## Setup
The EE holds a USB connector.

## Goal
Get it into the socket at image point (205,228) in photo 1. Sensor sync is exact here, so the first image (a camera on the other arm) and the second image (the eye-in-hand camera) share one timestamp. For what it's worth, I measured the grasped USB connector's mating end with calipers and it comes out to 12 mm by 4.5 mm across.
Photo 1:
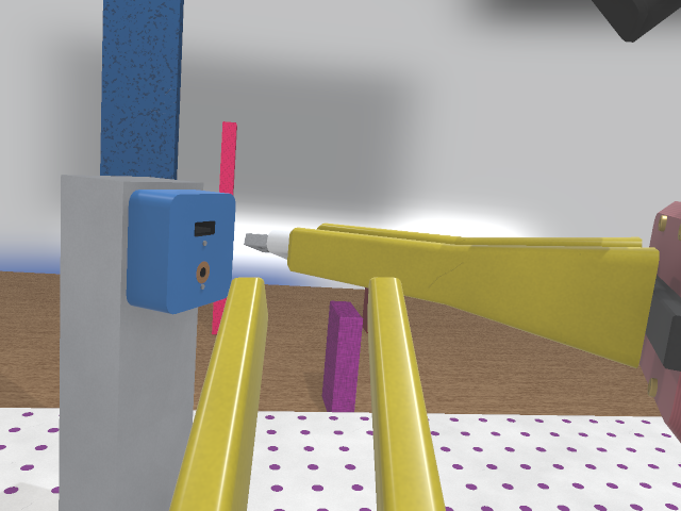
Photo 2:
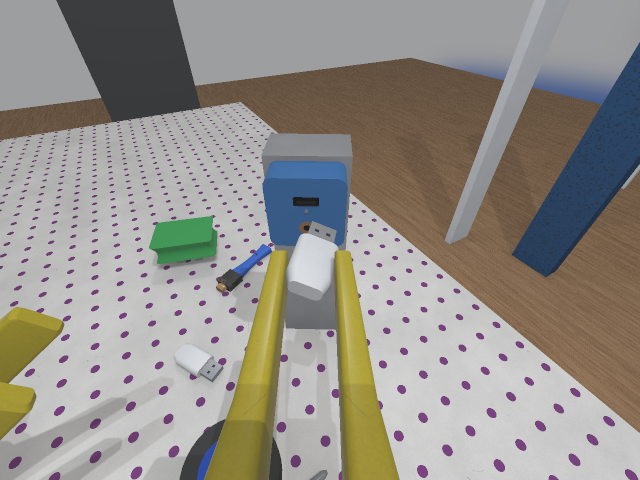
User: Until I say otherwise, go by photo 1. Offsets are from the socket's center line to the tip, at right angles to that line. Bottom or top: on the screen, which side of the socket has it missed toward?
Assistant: bottom
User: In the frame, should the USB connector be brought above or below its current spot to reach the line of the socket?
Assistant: Above
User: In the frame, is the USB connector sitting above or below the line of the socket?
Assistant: Below
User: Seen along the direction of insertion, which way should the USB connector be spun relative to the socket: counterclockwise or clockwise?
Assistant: It should be spun counterclockwise.
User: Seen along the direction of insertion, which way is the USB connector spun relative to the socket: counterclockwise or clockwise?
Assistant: It's spun clockwise.
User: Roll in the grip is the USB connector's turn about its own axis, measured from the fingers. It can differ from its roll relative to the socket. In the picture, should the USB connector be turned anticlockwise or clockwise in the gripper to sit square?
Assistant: anticlockwise
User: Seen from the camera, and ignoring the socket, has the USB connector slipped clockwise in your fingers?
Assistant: Yes
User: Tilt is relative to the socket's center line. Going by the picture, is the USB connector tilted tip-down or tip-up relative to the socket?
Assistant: tip-down
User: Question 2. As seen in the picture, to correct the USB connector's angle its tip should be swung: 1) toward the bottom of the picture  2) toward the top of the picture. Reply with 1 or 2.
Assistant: 2
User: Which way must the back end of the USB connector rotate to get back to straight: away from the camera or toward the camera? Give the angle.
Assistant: Away from the camera, 9°
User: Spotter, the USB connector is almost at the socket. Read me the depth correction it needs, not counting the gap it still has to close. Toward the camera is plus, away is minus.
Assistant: +9 mm
